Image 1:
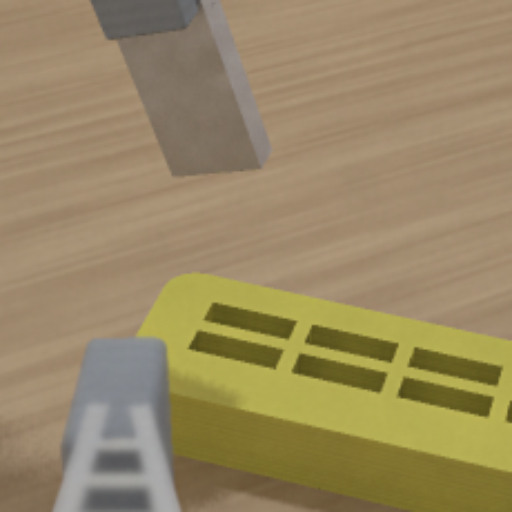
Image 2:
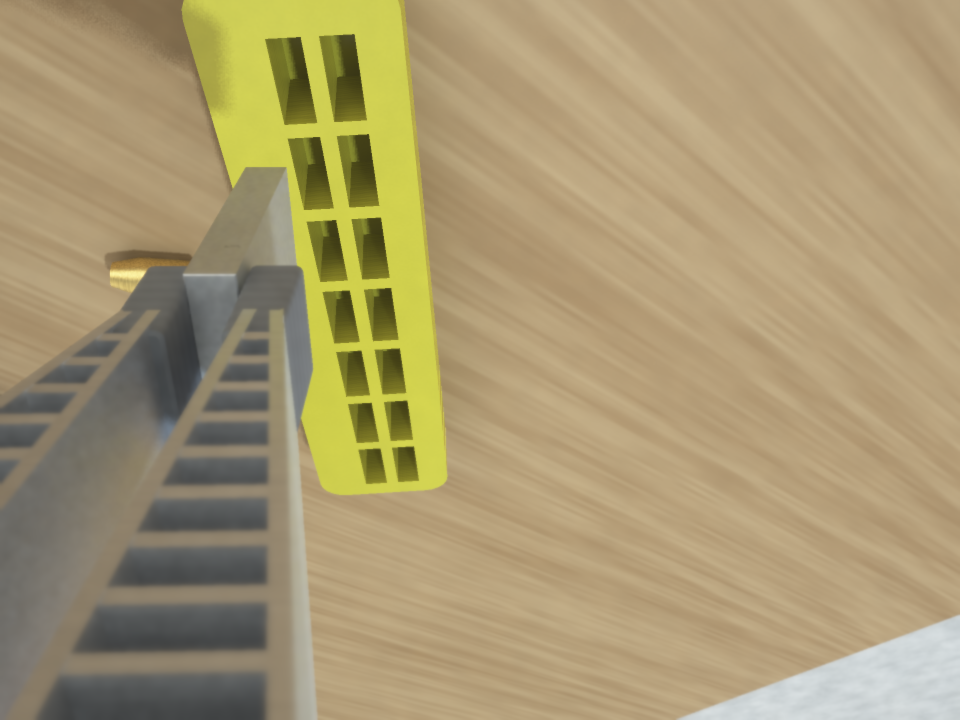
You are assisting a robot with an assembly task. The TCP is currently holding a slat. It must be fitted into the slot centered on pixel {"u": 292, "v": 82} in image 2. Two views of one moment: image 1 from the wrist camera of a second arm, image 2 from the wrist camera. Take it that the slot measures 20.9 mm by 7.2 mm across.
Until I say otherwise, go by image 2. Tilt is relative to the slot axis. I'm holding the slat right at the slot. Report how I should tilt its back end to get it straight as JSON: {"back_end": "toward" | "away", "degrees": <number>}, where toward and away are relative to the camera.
{"back_end": "away", "degrees": 19}

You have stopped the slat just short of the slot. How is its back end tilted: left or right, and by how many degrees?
Left, 7°

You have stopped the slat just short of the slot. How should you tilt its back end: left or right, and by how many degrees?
Right, 7°

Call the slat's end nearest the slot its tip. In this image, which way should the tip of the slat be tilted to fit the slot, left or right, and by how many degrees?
Left, 7 degrees

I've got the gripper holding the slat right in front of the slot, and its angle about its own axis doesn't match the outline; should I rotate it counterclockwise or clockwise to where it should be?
Rotate it 2° counterclockwise.

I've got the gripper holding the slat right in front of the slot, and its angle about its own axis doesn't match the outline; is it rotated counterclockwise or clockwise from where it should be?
It's rotated 2° clockwise from where it should be.

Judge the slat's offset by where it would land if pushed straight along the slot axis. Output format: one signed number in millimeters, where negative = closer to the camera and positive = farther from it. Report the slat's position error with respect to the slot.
-4.0
